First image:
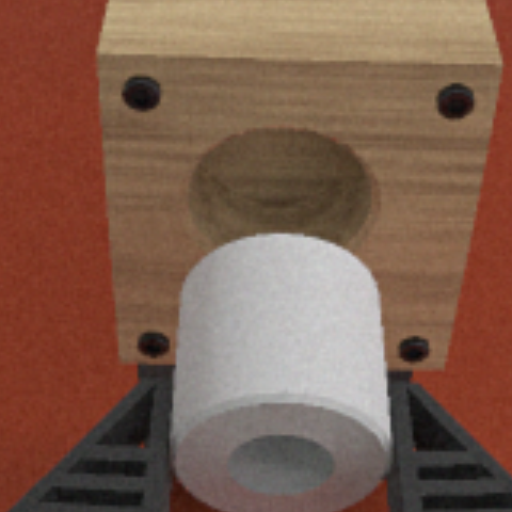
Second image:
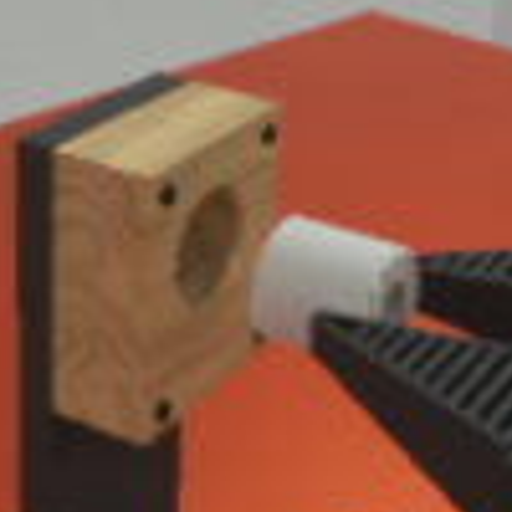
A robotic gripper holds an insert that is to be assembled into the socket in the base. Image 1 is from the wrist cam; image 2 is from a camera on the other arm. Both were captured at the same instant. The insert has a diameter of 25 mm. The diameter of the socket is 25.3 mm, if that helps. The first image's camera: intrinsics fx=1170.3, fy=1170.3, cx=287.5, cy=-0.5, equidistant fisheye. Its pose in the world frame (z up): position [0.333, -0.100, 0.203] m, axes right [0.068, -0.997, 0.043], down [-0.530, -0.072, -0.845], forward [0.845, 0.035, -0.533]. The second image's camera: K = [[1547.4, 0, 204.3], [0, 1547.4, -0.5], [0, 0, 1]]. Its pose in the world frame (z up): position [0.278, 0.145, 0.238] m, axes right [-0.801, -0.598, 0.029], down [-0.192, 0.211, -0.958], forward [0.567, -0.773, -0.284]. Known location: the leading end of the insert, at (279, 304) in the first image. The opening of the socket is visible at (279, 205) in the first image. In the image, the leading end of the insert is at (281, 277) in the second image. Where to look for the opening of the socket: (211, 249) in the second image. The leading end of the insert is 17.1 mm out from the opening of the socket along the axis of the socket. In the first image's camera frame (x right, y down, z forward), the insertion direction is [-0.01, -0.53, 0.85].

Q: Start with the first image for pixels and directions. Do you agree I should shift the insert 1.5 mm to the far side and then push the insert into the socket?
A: Not yet. That move goes the wrong way. Shift the insert 1.5 mm to the near side. Then slide it straight in.

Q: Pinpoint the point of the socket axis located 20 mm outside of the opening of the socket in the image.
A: (280, 314)

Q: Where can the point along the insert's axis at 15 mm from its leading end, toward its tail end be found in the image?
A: (280, 397)

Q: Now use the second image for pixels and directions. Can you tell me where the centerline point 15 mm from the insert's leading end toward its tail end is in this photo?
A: (347, 297)

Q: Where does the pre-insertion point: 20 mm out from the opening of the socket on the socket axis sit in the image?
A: (294, 274)

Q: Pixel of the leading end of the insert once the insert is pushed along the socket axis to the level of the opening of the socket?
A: (211, 255)

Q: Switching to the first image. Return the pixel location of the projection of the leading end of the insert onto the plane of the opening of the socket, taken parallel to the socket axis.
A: (279, 213)

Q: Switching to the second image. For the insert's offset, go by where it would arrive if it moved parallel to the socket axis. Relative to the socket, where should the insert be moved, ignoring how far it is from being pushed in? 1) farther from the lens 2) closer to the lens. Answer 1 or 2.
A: 2
